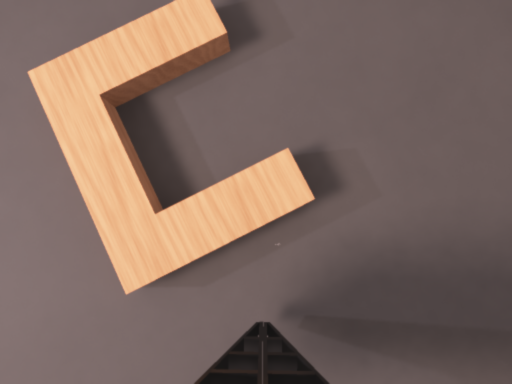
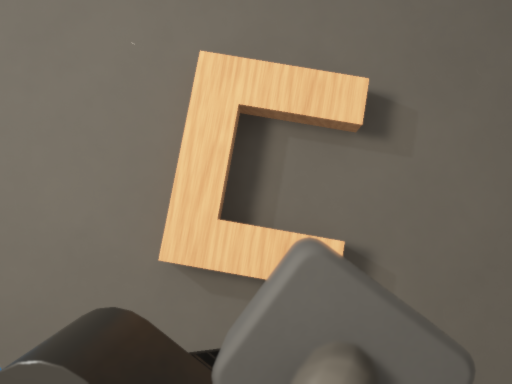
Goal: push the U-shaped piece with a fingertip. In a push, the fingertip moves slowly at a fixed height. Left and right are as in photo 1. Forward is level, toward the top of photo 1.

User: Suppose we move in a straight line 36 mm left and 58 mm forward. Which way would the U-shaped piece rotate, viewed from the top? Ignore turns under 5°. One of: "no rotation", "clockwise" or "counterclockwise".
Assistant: no rotation

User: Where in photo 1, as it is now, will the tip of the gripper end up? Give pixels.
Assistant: [194, 212]

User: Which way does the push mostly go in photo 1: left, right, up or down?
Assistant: up

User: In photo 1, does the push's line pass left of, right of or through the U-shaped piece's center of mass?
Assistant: Through it

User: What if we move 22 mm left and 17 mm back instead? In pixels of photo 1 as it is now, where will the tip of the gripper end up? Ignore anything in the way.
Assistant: [219, 362]

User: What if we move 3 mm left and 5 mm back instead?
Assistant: [257, 338]
